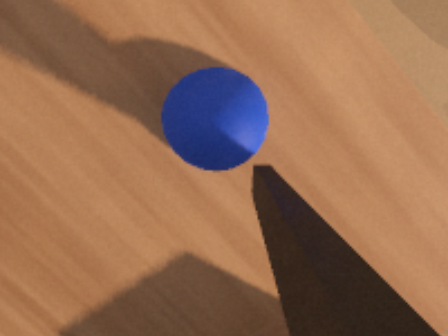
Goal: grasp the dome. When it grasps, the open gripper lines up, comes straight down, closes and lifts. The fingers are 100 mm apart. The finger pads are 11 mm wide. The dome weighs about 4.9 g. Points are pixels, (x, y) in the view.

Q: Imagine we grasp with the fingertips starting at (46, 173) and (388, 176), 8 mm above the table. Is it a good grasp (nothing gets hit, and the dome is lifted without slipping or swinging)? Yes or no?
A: No
